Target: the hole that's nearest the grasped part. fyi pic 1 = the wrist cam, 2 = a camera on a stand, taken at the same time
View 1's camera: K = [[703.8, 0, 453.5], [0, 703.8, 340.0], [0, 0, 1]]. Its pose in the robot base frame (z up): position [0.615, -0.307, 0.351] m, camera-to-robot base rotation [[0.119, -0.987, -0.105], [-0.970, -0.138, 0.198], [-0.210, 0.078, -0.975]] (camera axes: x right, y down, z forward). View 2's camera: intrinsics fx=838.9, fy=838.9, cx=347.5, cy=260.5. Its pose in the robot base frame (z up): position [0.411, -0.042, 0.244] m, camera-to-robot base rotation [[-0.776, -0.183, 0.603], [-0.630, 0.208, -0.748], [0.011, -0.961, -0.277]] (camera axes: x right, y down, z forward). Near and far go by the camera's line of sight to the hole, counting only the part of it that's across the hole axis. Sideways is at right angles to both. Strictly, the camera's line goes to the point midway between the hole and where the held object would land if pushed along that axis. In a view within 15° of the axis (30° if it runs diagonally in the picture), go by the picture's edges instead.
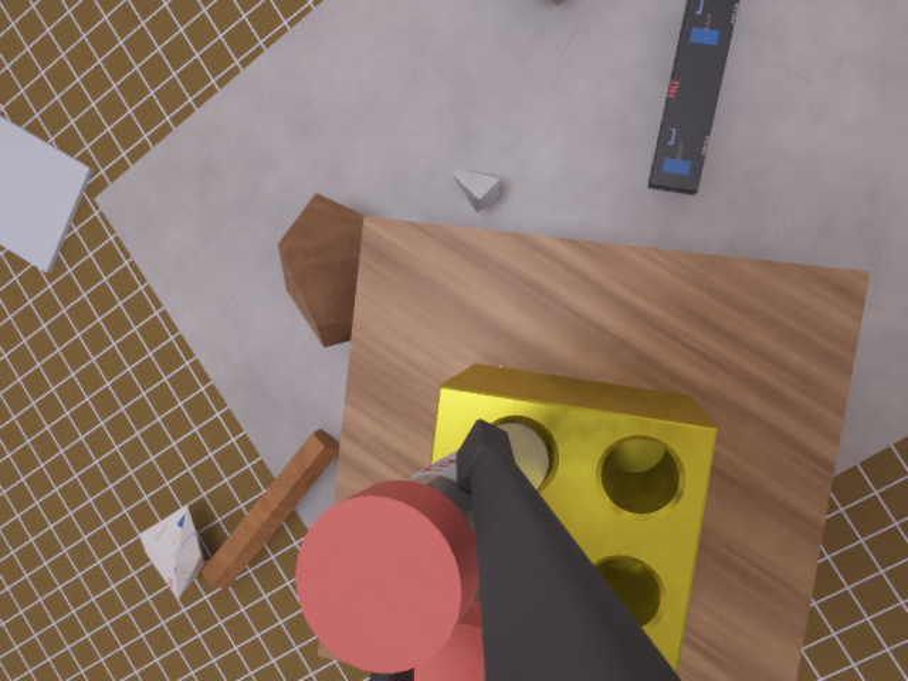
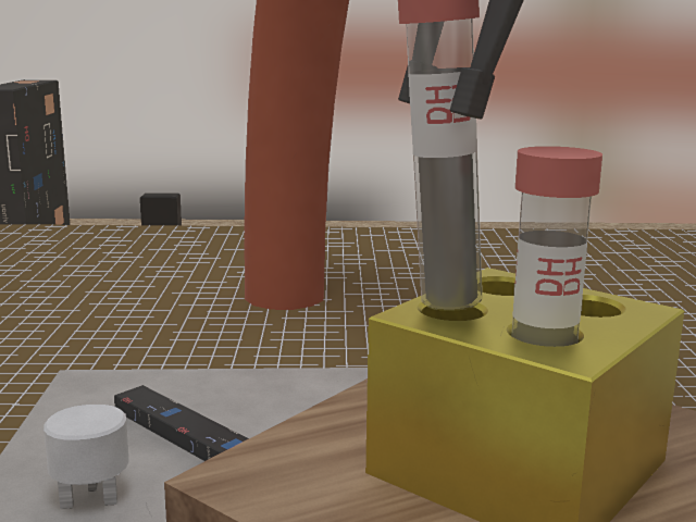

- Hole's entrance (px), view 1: (516, 456)
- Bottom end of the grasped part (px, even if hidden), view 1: (512, 459)
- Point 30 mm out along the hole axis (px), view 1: (502, 484)
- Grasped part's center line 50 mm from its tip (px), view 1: (471, 496)
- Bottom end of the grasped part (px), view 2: (451, 301)
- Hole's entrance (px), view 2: (452, 308)
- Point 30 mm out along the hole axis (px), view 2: (456, 227)
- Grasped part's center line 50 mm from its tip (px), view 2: (445, 163)
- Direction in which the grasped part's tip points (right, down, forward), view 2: [0.08, 0.96, 0.29]
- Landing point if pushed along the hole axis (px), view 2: (451, 309)
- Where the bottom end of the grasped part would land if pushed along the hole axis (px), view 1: (513, 456)
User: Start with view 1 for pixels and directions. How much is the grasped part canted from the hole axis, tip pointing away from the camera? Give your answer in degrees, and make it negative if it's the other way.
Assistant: 2
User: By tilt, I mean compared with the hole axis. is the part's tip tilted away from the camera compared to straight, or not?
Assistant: yes
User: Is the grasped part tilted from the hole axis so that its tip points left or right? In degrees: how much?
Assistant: Right, 5°
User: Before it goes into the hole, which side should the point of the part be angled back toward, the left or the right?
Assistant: It should be angled back toward the left.
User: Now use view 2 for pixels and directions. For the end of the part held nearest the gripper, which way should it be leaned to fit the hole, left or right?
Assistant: right
